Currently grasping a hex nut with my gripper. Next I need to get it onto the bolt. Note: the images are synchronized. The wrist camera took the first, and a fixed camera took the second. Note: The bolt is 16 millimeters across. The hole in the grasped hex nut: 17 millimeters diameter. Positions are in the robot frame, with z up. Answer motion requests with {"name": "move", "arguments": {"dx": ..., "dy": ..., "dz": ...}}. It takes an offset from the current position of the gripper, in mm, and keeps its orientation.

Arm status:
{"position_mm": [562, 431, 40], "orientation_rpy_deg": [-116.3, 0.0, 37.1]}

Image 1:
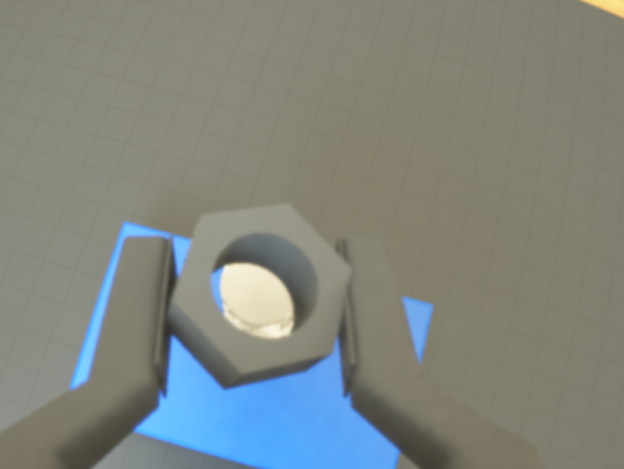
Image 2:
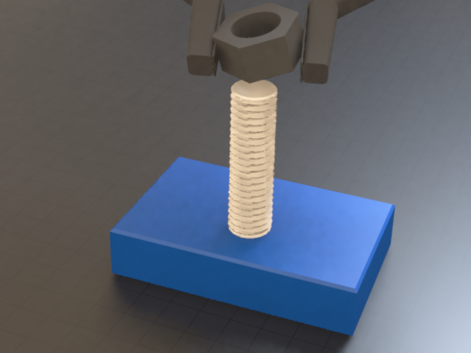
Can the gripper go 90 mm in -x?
{"name": "move", "arguments": {"dx": -90, "dy": 0, "dz": 0}}
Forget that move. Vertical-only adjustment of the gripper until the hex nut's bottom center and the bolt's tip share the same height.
{"name": "move", "arguments": {"dx": 0, "dy": 0, "dz": -8}}
